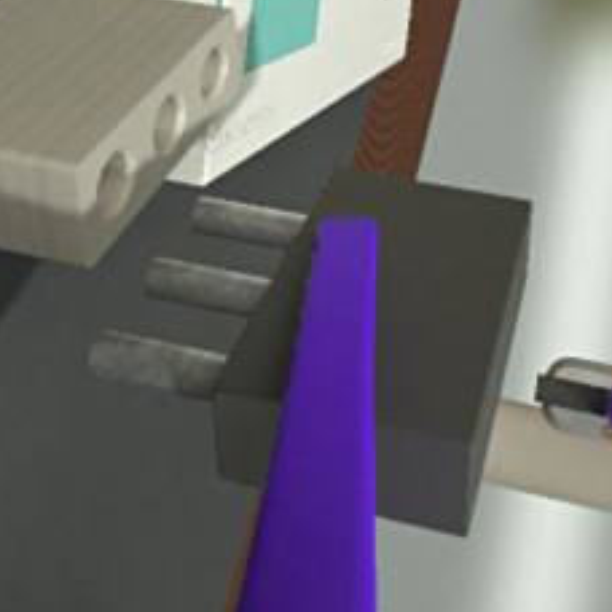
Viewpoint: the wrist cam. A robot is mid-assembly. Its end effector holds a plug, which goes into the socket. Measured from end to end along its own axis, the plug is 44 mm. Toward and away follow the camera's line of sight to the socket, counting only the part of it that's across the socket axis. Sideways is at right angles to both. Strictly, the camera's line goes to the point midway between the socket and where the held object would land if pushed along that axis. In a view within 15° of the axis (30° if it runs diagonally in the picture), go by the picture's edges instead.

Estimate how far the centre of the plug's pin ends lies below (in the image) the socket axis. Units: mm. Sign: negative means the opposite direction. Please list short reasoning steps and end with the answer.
Tip at [154, 277], socket at [170, 123]
Gap along the axis ≈ 0.3 mm
Pushed straight in, it lands at [151, 276]
Its miss has a component of 154.3 px down in the image
Scale that way ≈ 8.69 px/mm
Offset = 154.3 / 8.69 = 17.8 mm
Final answer: 17.8
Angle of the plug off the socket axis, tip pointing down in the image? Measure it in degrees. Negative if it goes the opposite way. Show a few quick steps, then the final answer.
Tip at [154, 277]
30 mm back along its center line: [390, 325]
If it were straight, that would be at [389, 328]
The difference has a component of 3.7 px up in the image
At about 9.3 px/mm, that's 3.7 / 9.3 = 0.4 mm
Its tail end leans asin(0.4 / 30) = 1° that way, so its tip points down in the image
Final answer: 1
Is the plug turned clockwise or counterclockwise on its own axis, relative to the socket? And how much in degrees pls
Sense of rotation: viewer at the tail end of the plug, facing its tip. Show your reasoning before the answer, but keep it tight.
Across its tip, its midline runs from [89, 366] to [206, 204]
Matched to the socket, that would run from [89, 366] to [206, 204]
So it's rolled about 0°
Final answer: 0°
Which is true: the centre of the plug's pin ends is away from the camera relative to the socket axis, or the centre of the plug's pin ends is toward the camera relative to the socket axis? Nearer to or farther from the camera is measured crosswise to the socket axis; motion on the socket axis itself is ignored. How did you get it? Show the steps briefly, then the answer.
Tip at [154, 277], socket at [170, 123]
Gap along the axis ≈ 0.3 mm
Pushed straight in, it lands at [151, 276]
Its miss has a component of 23.8 px away from the camera
Scale that way ≈ 3.5 px/mm
Offset = 23.8 / 3.5 = 6.8 mm
Final answer: Away
